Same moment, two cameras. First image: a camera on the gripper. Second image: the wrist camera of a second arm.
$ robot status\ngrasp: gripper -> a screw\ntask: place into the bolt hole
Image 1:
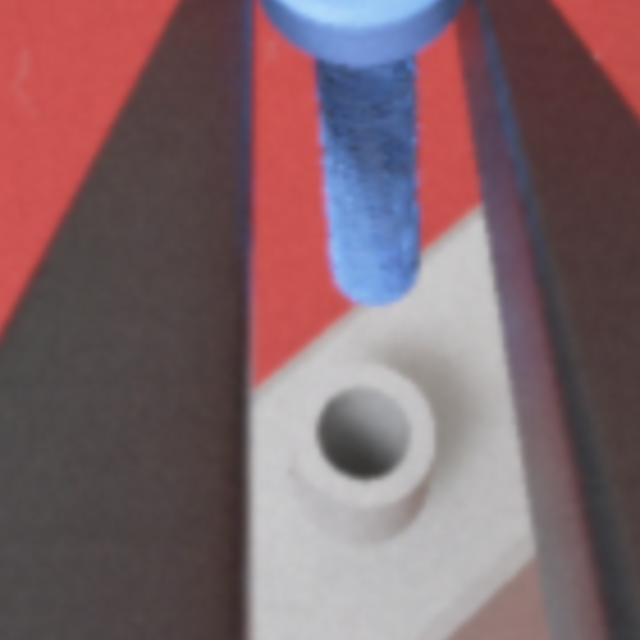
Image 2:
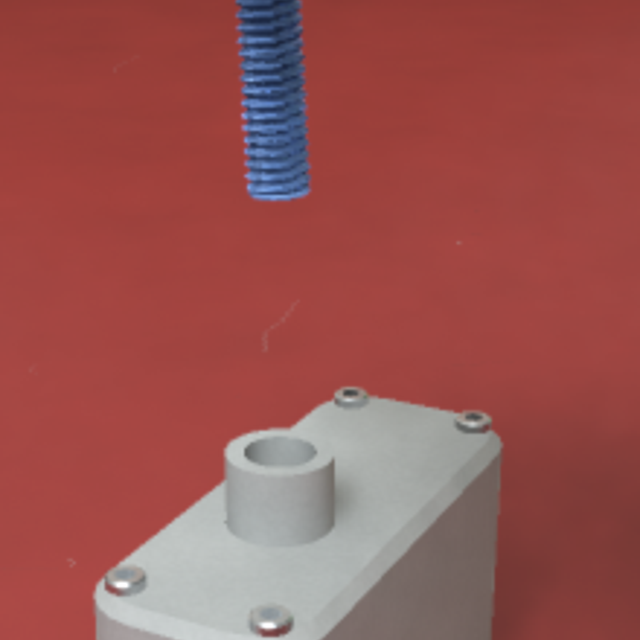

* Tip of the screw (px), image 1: (376, 265)
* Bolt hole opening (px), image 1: (363, 433)
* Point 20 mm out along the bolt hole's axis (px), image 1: (369, 345)
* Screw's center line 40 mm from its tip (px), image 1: (362, 12)
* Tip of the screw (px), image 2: (279, 192)
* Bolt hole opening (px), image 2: (280, 451)
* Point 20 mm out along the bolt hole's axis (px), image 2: (279, 308)
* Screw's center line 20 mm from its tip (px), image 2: (270, 29)
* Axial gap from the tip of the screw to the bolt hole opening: 35 mm
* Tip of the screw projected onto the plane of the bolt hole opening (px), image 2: (280, 450)
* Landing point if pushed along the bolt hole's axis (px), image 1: (364, 429)
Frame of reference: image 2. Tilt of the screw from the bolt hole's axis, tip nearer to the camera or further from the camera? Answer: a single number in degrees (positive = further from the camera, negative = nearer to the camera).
2
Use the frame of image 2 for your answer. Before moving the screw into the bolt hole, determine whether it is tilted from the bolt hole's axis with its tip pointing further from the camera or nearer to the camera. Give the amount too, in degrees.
Further, 2 degrees
